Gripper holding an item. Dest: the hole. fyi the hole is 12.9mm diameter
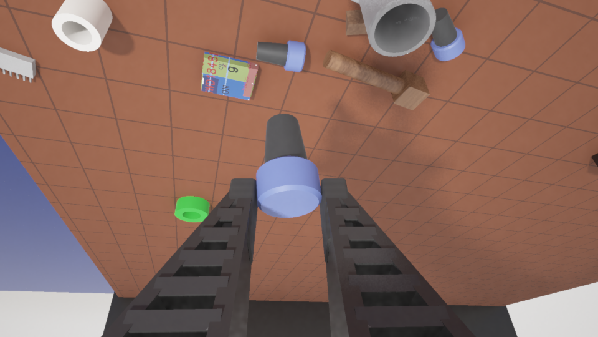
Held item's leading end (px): (282, 125)
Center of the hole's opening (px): (401, 29)
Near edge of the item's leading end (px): (278, 114)
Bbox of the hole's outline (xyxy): [374, 3, 430, 52]
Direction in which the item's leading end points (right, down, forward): [-0.10, -0.83, 0.55]
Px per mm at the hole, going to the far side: 3.8
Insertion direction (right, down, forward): [-0.04, -0.83, 0.55]
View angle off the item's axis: 48.5 degrees
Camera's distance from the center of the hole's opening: 8.7 cm
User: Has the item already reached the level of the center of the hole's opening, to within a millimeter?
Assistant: Yes
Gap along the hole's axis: 0.5 mm
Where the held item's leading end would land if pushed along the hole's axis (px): (282, 123)
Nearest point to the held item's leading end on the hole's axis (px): (402, 31)
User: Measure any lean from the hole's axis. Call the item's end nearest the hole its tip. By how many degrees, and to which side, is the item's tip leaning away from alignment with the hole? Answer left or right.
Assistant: 3.6 degrees, left
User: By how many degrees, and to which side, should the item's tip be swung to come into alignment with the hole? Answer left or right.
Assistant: 3.6 degrees, right
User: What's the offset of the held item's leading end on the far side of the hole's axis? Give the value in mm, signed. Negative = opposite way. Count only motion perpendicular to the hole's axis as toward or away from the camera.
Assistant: 25.9
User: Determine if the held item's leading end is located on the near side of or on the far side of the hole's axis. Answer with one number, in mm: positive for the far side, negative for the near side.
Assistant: 25.9
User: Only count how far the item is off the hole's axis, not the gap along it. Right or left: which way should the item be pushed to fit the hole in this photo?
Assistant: It should be pushed to the right.
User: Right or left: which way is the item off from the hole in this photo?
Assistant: It's off to the left.
